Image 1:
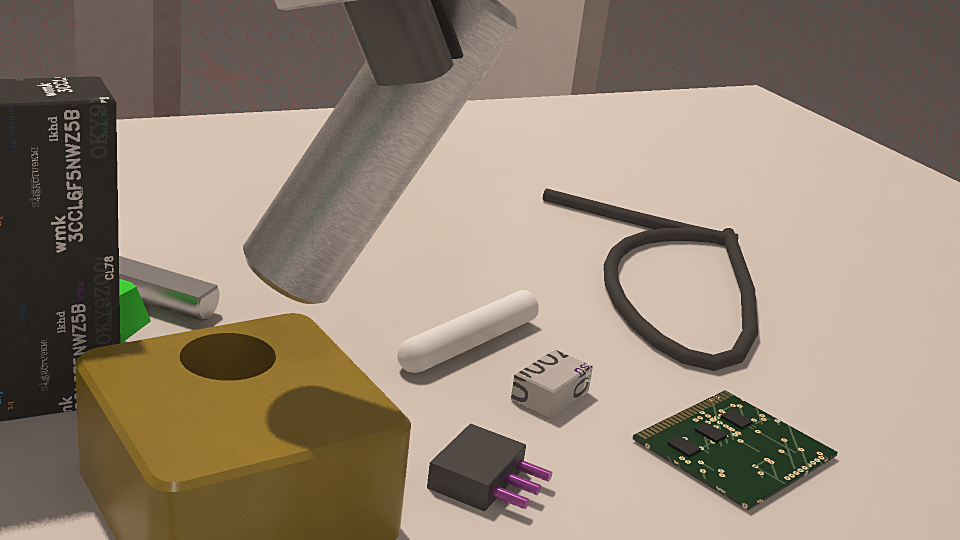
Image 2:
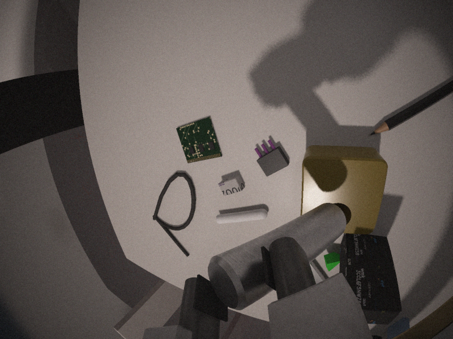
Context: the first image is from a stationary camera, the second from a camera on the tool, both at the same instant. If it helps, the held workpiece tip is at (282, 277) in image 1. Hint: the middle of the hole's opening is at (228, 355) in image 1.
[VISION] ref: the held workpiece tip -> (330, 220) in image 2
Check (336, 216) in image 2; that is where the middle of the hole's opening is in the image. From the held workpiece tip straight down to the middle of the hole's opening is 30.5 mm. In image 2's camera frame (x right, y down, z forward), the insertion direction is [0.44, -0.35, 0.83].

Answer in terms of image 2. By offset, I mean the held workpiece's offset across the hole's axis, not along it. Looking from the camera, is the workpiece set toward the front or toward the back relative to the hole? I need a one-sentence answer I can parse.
It is set toward the front.
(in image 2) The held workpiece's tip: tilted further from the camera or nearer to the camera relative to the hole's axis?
further
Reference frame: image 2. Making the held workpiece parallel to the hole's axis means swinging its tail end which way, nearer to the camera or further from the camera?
further
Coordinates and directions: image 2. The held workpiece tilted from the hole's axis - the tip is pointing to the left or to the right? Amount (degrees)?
right, 26°
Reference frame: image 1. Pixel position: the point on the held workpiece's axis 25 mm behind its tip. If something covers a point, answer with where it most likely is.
(335, 199)
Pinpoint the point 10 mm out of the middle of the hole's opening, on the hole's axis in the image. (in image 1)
(229, 323)
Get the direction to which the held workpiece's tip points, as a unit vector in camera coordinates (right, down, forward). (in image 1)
[-0.57, 0.78, 0.24]
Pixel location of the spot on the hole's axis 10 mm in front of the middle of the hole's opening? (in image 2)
(336, 223)
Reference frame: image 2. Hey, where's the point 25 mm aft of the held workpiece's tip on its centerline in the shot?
(311, 233)
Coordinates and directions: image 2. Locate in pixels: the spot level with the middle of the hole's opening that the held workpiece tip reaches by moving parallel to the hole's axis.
(330, 198)
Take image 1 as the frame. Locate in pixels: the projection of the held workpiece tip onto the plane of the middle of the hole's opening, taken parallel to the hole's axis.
(277, 379)
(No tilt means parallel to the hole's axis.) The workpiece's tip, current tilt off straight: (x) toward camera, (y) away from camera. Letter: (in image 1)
x
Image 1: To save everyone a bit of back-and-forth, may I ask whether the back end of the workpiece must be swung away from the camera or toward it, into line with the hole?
Toward
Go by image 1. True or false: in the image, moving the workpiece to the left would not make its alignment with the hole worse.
True
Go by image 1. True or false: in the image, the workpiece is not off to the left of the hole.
True
